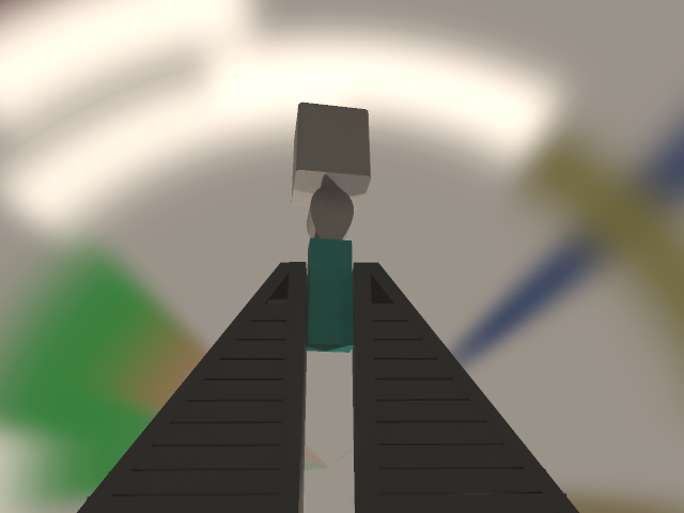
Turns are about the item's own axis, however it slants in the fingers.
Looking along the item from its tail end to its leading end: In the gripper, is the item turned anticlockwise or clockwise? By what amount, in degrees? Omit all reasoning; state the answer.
Clockwise, 8 degrees
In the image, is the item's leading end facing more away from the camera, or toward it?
Away
